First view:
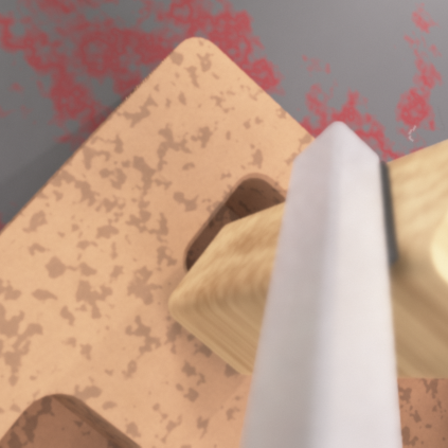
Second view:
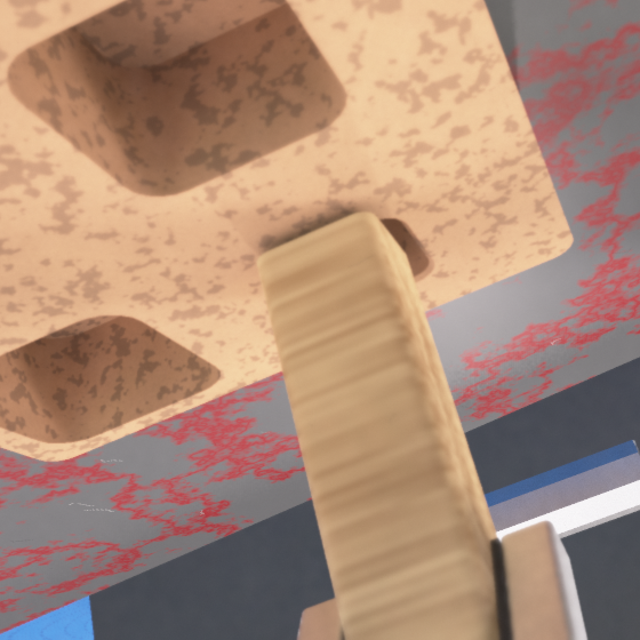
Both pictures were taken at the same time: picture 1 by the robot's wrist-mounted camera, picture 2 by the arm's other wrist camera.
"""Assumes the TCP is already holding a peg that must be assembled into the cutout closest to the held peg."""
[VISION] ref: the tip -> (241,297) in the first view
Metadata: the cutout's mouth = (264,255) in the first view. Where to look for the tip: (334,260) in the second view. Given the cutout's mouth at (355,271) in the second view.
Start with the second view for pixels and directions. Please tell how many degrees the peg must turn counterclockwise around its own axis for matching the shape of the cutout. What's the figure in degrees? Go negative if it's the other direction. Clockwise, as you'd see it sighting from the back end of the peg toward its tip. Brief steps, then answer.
Across its tip, its midline runs from (279,284) to (391,236)
Matched to the cutout, that would run from (279,284) to (391,236)
So it's rolled about 0°
=> 0
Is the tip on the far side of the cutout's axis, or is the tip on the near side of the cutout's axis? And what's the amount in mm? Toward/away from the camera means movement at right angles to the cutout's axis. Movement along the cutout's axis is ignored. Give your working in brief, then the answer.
The second view: tip at (334,260), cutout at (355,271)
The first view: tip at (241,297), cutout at (264,255)
Let g be the gap along the axis, d the offset away from the second view's camera, and s the offset to the right in the second view
s ≈ -3.6 mm
In the second view it looks -3.2 mm out along the axis: 0.87 g + 0.5 d + 0.01 s = -3.2
In the first view it looks -7.0 mm out along the axis: 0.42 g + 0.84 d - 0.34 s = -7.0
Solving: g = 2.8 mm, d = -11.2 mm
=> 11.2 mm to the near side
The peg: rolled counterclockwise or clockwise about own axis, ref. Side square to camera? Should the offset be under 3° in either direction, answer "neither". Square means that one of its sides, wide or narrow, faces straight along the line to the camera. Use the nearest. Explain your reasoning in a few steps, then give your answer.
Across its tip, its midline runs from (279,284) to (391,236)
Square to the camera, that would run from (273,277) to (394,243)
So it's rolled about 15° counterclockwise
=> counterclockwise
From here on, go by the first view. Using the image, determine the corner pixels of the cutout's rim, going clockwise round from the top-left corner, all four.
(253,167), (342,247), (274,347), (177,264)
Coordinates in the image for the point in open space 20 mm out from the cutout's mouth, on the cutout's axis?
(303,244)
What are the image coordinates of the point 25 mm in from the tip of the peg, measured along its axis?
(290,288)
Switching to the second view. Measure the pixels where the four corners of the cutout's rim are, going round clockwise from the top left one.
(265,270), (394,214), (436,271), (322,319)
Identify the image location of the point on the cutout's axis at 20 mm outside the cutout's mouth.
(379,352)
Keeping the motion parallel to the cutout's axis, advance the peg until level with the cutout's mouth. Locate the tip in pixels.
(331,249)
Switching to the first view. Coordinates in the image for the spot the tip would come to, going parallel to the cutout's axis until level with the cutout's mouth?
(236,298)
